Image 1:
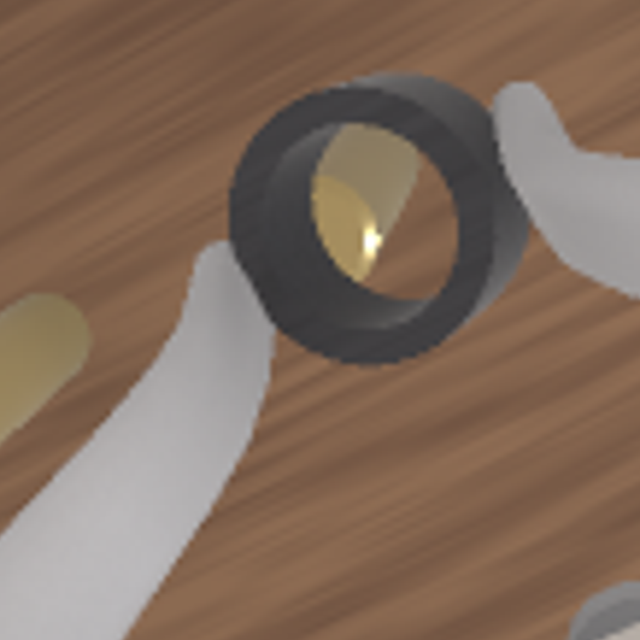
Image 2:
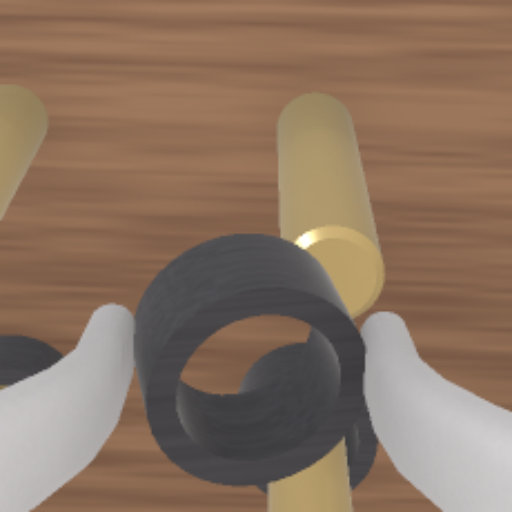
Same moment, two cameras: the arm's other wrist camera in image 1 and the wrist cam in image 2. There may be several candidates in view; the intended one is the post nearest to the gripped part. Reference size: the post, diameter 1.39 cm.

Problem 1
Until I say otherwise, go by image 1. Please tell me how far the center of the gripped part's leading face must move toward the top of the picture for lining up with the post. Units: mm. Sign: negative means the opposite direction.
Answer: -6.3
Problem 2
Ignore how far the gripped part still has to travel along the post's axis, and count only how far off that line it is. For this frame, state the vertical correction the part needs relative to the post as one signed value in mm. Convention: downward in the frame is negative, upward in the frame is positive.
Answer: -6.3 mm
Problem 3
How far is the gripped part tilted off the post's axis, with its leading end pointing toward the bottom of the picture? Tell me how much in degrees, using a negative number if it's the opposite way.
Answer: -2
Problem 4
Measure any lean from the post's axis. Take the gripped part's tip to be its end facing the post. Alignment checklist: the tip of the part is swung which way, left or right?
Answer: right
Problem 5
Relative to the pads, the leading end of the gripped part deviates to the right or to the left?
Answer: Right
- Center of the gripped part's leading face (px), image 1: (403, 204)
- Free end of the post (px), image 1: (311, 240)
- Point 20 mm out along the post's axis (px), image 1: (284, 276)
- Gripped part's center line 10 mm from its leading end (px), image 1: (368, 222)
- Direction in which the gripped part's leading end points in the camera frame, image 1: [0.34, -0.16, 0.93]
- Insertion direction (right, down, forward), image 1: [0.10, -0.14, 0.98]
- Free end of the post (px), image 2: (333, 278)
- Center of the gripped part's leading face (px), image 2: (236, 327)
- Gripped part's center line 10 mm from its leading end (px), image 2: (254, 374)
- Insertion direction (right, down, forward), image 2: [0.01, -0.21, 0.98]
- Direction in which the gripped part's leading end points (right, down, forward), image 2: [-0.22, -0.30, 0.93]
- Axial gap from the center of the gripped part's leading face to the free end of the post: 14.4 mm
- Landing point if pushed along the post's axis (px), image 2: (238, 277)
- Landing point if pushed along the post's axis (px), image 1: (414, 183)
